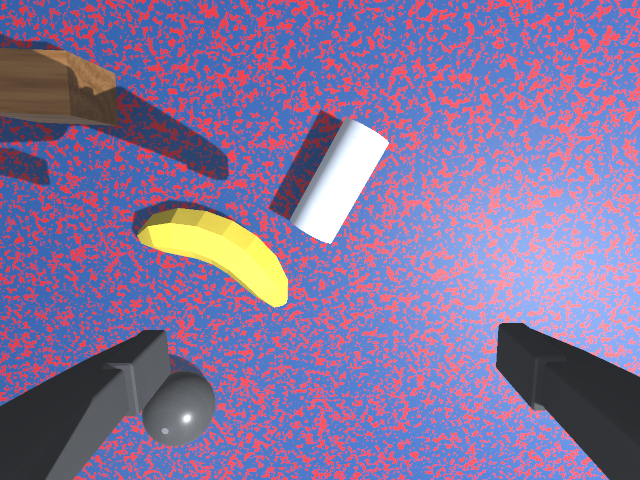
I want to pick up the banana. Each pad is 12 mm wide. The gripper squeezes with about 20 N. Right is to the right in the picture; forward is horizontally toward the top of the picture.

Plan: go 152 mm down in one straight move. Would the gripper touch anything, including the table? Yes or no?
Yes
